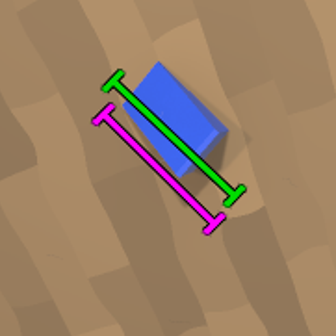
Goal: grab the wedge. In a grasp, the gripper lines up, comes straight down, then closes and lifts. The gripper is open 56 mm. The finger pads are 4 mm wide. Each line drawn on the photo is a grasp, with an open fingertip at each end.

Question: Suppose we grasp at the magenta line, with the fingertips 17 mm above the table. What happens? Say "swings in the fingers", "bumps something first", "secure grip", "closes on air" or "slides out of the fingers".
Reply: closes on air
